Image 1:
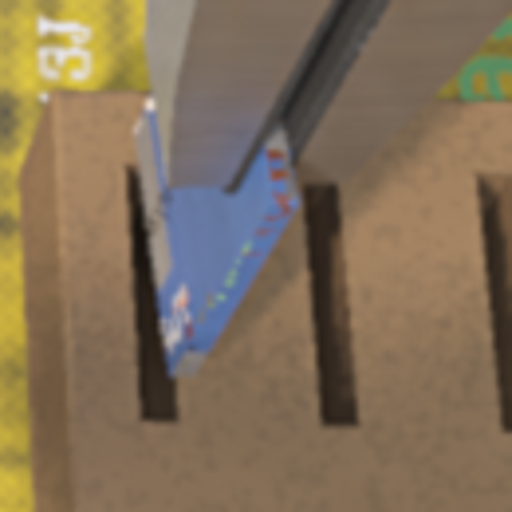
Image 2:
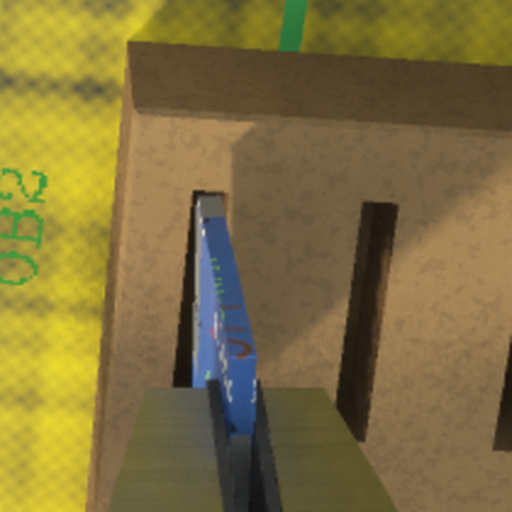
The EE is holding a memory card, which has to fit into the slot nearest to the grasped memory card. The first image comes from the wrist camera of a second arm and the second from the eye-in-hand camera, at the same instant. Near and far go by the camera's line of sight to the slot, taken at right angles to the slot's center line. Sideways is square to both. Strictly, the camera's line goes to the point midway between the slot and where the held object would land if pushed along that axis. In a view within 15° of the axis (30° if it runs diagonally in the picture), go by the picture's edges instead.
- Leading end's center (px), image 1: (163, 252)
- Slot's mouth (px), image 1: (151, 290)
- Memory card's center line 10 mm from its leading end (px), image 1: (192, 198)
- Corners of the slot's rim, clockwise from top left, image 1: (124, 162), (162, 163), (179, 423), (140, 422)
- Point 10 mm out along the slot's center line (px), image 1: (177, 241)
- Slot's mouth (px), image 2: (197, 314)
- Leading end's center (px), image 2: (205, 315)
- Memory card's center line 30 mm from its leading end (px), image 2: (236, 478)
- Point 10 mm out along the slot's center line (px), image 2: (204, 365)
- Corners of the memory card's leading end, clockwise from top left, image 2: (196, 194), (220, 194), (213, 430), (191, 430)
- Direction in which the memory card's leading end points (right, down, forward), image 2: [-0.02, -0.38, 0.92]
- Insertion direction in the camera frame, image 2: [0.00, -0.40, 0.92]
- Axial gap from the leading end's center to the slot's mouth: 4 mm
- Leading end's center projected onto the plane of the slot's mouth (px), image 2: (202, 296)
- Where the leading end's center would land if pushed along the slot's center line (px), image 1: (153, 271)
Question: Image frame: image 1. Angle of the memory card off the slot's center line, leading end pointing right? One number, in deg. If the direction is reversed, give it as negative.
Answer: -1
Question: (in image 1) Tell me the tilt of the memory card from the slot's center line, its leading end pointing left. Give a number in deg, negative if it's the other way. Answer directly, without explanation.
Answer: 1
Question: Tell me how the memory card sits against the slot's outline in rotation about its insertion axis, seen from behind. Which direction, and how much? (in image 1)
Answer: Counterclockwise, 4 degrees
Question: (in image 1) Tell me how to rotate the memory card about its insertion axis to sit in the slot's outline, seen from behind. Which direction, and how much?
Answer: Clockwise, 4 degrees
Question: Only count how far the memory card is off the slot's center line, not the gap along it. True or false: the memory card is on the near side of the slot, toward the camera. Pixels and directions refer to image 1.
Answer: False
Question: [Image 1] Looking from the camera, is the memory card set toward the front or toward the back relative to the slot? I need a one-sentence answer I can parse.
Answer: It is set toward the back.
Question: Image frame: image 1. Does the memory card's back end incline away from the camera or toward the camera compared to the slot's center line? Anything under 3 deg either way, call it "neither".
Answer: neither
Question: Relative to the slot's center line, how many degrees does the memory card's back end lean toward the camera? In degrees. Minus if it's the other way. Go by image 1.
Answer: -2
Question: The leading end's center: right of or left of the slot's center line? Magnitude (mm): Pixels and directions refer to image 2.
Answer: Right, 1 mm
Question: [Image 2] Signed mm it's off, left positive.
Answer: -1 mm
